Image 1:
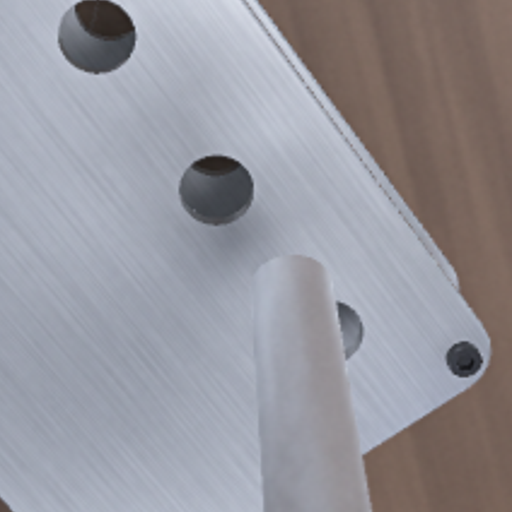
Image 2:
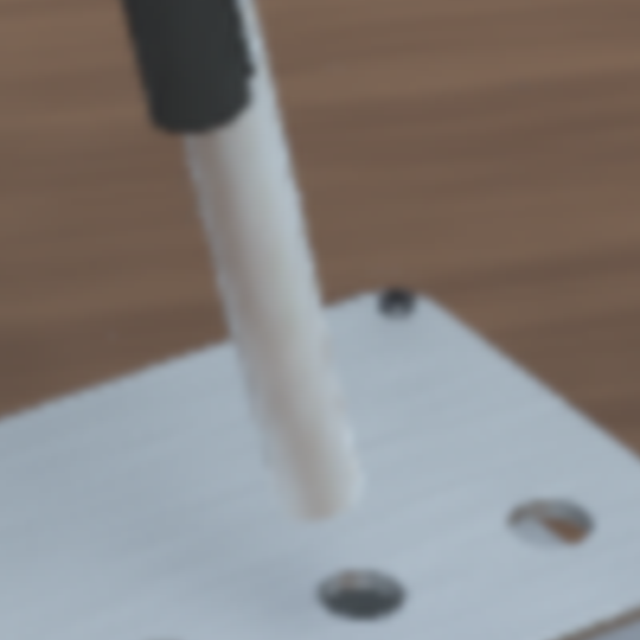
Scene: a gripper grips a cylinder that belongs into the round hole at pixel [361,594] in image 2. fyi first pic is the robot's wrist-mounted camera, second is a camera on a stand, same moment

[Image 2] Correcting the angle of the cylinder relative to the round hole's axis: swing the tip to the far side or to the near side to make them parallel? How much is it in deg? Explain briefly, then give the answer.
If it were straight, the cylinder would be seen about 56° from end-on
It's seen about 57° from end-on
Its tail end leans 57 - 56 = 1° to the far side, so its tip points to the near side
=> Far side, 1 degree

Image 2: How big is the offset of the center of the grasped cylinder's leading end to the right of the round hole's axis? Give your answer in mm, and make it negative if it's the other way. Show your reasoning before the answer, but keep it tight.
Tip at [317, 495], round hole at [361, 594]
Gap along the axis ≈ 21.8 mm
Pushed straight in, it lands at [313, 638]
Its miss has a component of 46.5 px left
Scale that way ≈ 7.83 px/mm
Offset = 46.5 / 7.83 = 5.9 mm
=> -5.9

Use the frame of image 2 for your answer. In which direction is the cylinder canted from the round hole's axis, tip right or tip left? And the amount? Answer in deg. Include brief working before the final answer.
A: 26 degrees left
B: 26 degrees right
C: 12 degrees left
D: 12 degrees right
Tip at [317, 495]
50 mm back along its center line: [235, 144]
If it were straight, that would be at [328, 138]
The difference has a component of 93.0 px left
At about 8.58 px/mm, that's 93.0 / 8.58 = 10.8 mm
Its tail end leans asin(10.8 / 50) = 12° that way, so its tip points right
=> D

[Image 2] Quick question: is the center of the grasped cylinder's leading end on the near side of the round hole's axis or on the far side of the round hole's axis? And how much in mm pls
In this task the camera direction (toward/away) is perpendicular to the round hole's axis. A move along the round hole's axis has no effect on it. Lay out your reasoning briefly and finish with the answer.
Image 2: tip at [317, 495], round hole at [361, 594]
Image 1: tip at [291, 288], round hole at [216, 190]
Let g be the gap along the axis, d the offset away from image 2's camera, and s the offset to the right in image 2
s ≈ -5.9 mm
In image 2 it looks 12.1 mm out along the axis: 0.82 g + 0.58 d = 12.1
In image 1 it looks 9.7 mm across the axis (right is positive): -1.0 d + 0.03 s = 9.7
Solving: g = 21.7 mm, d = -9.9 mm
=> Near side, 9.9 mm
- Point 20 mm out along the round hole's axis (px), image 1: [218, 243]
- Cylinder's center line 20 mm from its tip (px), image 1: [303, 394]
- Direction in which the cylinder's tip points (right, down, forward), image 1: [-0.03, -0.45, 0.89]
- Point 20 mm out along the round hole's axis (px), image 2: [366, 464]
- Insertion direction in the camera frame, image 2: [0.01, 0.78, 0.62]
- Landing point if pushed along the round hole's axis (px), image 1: [280, 225]

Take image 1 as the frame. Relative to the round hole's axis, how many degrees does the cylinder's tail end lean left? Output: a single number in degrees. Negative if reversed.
+1
